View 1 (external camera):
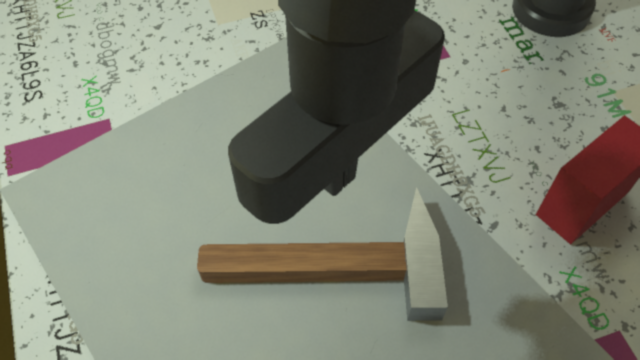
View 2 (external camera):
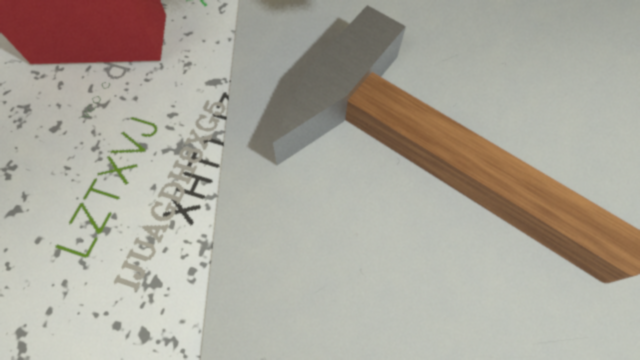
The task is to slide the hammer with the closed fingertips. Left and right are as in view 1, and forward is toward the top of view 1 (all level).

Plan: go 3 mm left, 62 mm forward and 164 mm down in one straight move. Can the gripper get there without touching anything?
Yes
